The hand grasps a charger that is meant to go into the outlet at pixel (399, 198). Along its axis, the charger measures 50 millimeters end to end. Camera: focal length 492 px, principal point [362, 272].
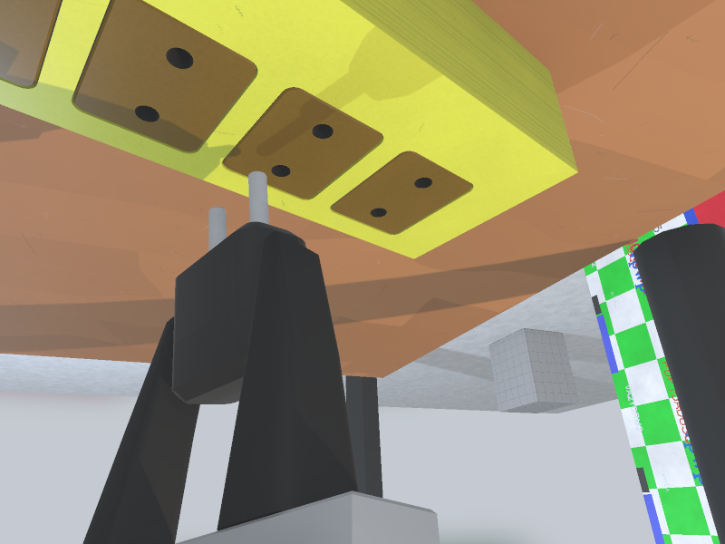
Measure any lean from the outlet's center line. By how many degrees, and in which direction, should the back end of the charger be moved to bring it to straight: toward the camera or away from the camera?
2°, toward the camera

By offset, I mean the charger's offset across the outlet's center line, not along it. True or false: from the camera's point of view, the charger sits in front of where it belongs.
True

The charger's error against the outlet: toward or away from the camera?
Toward

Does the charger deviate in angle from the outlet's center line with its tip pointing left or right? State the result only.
Left

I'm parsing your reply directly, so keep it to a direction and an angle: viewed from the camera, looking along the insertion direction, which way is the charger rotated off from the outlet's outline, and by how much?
clockwise 4°
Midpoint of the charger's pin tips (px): [236, 193]
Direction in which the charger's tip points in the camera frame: [-0.12, -0.91, 0.40]
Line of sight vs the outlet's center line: 56°
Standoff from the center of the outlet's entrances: 8.4 mm
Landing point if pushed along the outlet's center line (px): [238, 166]
